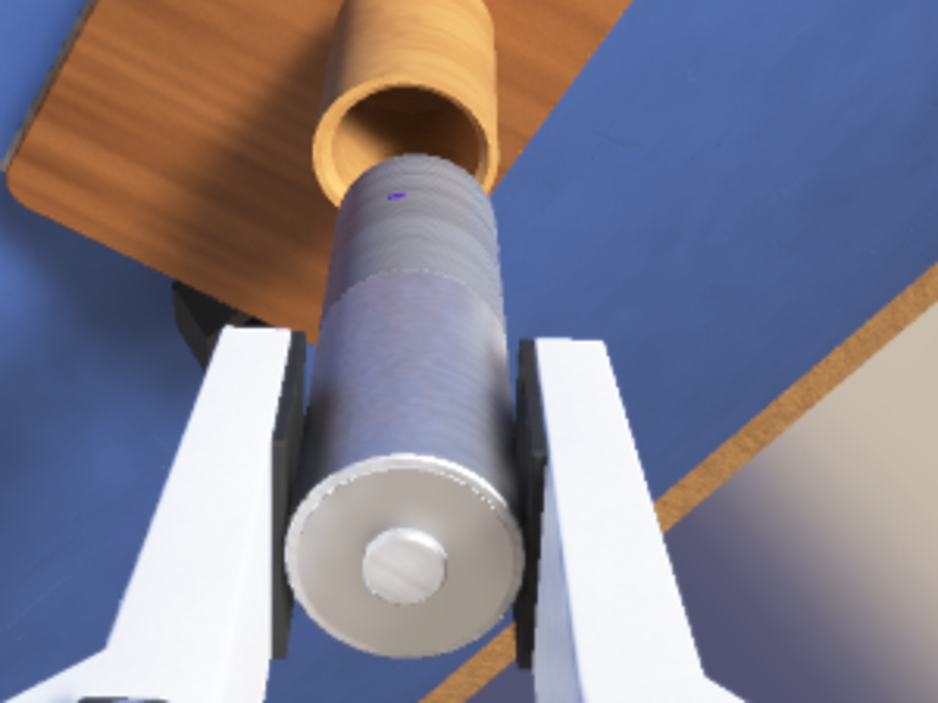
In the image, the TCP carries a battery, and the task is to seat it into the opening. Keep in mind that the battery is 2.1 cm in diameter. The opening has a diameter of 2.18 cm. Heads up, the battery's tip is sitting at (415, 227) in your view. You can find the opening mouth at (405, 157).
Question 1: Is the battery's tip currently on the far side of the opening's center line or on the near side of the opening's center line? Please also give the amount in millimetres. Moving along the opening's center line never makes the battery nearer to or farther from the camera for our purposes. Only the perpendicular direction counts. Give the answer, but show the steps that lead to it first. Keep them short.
Leading end at (415, 227), opening at (405, 157)
Gap along the axis ≈ 22.8 mm
Pushed straight in, it lands at (420, 139)
Its miss has a component of 18.7 px to the near side
Scale that way ≈ 5.92 px/mm
Offset = 18.7 / 5.92 = 3.2 mm
Answer: 3.2 mm to the near side
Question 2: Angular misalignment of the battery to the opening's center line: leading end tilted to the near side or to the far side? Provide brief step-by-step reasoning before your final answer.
If it were straight, the battery would be seen about 34° from end-on
It's seen about 24° from end-on
Its back end leans 34 - 24 = 10° to the near side, so its leading end points to the far side
Answer: far side
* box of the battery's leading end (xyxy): [336, 153, 495, 299]
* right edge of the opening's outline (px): (480, 161)
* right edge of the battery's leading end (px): (495, 232)
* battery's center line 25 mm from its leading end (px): (412, 317)
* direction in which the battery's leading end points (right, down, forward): [0.03, -0.32, 0.95]
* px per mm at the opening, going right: 6.9
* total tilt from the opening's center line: 10 deg
